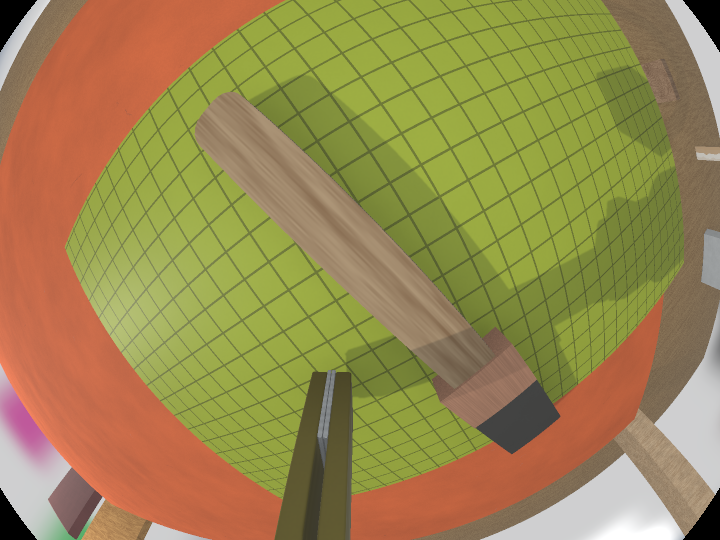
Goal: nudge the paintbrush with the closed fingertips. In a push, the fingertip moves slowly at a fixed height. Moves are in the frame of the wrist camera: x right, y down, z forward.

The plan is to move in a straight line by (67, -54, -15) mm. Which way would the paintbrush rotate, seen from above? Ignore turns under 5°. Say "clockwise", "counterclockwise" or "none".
clockwise

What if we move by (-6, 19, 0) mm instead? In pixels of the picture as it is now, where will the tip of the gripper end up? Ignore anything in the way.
(320, 435)
